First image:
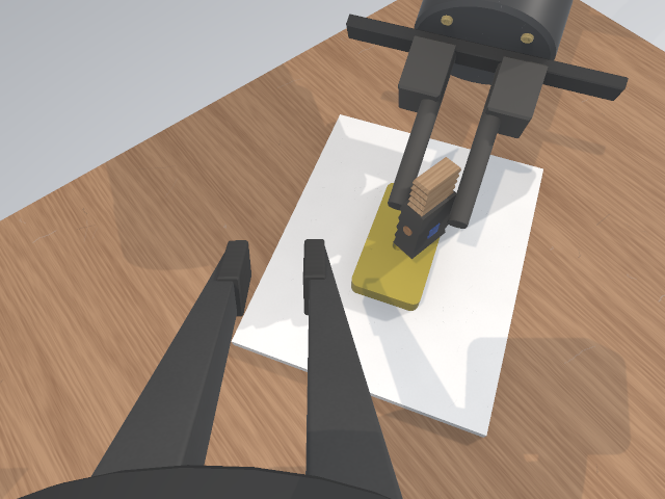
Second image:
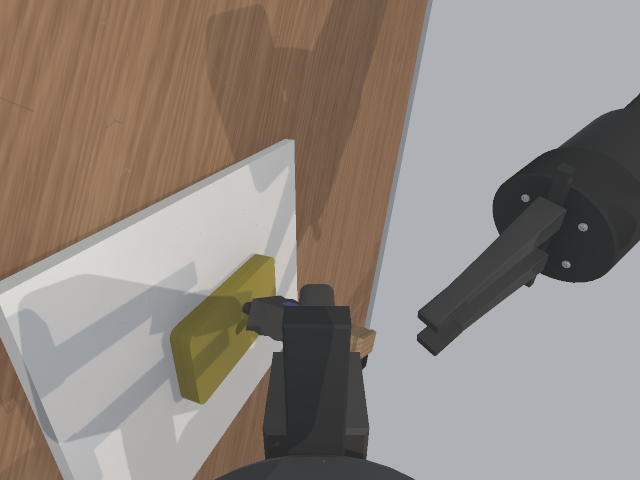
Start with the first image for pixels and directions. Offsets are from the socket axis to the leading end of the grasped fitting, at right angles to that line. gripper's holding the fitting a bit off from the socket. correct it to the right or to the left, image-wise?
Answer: to the left
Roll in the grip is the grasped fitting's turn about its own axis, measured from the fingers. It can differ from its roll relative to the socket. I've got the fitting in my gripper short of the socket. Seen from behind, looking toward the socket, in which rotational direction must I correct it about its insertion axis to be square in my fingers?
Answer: Counter-clockwise
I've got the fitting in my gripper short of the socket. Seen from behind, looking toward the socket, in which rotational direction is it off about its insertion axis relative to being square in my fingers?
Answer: Clockwise
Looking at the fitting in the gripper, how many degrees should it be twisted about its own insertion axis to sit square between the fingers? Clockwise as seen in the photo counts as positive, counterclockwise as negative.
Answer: -29°
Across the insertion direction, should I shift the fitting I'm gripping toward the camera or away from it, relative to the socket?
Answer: I should shift it away from the camera.
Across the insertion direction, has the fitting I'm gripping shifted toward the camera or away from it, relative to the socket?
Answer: It has shifted toward the camera.
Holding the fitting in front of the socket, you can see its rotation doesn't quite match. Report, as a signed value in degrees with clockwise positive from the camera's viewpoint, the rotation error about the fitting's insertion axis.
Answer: +29 degrees
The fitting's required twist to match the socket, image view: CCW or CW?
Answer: CCW
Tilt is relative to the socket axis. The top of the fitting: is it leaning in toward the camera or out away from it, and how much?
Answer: Out away from the camera, 4 degrees
